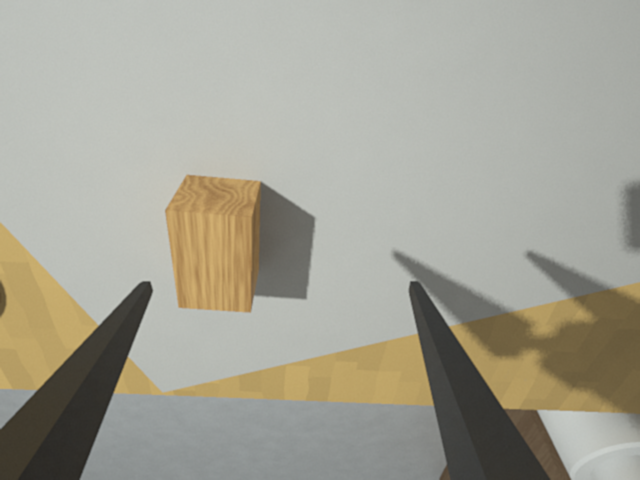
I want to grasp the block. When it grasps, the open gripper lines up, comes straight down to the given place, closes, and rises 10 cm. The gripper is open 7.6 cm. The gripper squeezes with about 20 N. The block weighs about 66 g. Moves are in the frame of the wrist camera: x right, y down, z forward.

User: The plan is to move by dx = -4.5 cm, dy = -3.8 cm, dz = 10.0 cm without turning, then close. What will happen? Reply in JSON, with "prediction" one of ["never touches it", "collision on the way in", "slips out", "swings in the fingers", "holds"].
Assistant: {"prediction": "holds"}

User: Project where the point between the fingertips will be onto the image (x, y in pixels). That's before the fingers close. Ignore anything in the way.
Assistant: (217, 194)
